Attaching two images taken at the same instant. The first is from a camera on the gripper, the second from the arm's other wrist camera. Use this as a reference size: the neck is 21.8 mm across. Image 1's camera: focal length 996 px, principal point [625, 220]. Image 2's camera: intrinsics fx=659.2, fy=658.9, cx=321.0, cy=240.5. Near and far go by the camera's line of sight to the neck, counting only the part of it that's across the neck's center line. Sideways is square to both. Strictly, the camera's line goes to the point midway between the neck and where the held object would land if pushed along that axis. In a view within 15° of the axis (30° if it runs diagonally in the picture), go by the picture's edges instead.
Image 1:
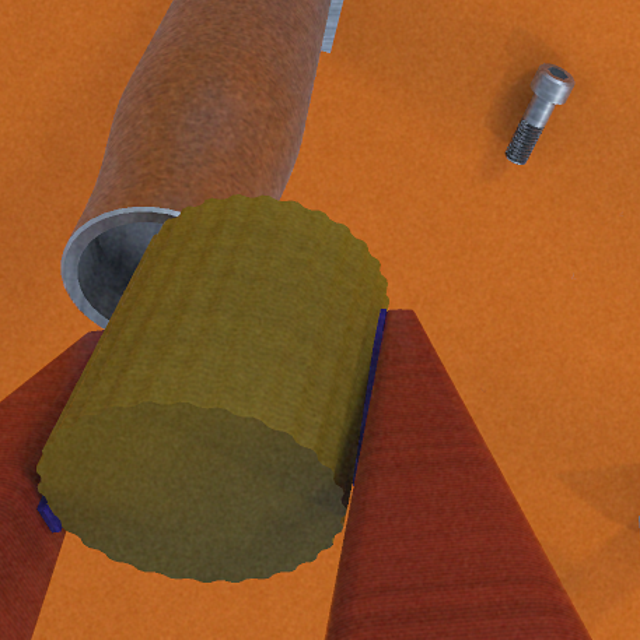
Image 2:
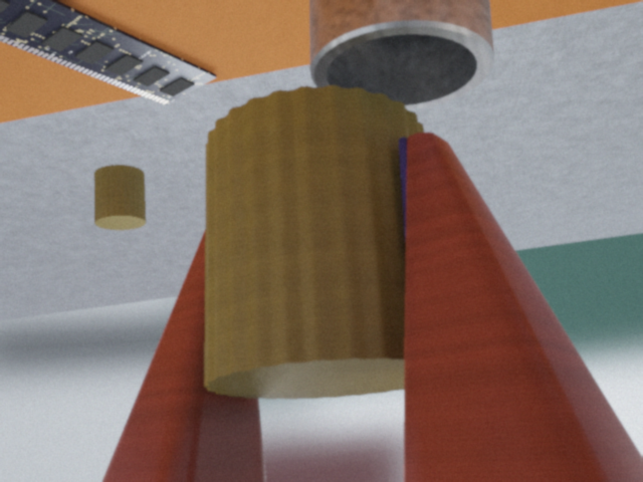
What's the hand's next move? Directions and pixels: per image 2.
Swing the grasped lid's rear end 3 degrees left and 7 degrees away from the camera, pivoting on its leading end. Shift the grasped lid 11.0 mm right and 9.5 mm toward the camera. Then slide it straight on.
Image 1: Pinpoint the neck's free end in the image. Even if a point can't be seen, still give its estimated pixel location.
[156, 281]
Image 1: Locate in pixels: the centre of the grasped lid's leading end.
[269, 288]
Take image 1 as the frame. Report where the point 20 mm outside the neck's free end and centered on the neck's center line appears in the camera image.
[115, 392]
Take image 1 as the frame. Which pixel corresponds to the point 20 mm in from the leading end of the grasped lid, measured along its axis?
[225, 414]
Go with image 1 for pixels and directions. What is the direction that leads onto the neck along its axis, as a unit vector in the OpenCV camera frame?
[-0.16, -0.56, 0.81]
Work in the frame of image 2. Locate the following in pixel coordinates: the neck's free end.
[401, 74]
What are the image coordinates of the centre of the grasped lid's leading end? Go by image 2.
[315, 147]
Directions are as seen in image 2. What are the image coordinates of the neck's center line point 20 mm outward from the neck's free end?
[408, 236]
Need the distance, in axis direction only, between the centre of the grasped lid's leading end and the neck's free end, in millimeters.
5.2
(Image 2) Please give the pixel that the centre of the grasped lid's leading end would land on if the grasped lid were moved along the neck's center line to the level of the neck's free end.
[315, 111]
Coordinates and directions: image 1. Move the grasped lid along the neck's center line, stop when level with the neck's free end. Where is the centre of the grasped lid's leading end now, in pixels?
[274, 263]
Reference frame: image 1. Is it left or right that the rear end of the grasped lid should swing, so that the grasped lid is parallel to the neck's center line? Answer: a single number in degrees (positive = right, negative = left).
4
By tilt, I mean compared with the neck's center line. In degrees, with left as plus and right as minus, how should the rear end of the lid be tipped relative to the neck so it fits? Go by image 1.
-4°
